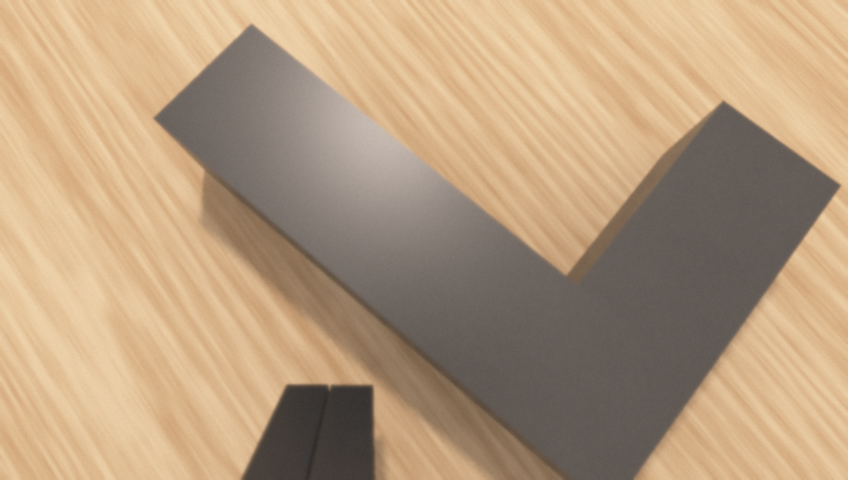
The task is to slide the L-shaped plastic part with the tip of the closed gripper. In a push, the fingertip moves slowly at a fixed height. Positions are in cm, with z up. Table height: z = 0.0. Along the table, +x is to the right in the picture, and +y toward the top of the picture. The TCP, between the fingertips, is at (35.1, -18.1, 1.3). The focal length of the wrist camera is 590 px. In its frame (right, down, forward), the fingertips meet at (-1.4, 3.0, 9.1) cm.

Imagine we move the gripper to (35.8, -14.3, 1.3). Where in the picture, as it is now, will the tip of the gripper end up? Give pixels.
(378, 199)

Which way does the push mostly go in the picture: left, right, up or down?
up

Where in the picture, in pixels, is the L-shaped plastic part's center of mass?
(496, 257)

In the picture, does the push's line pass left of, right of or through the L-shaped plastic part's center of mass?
Left of it

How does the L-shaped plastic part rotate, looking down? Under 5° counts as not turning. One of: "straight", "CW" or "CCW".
CW
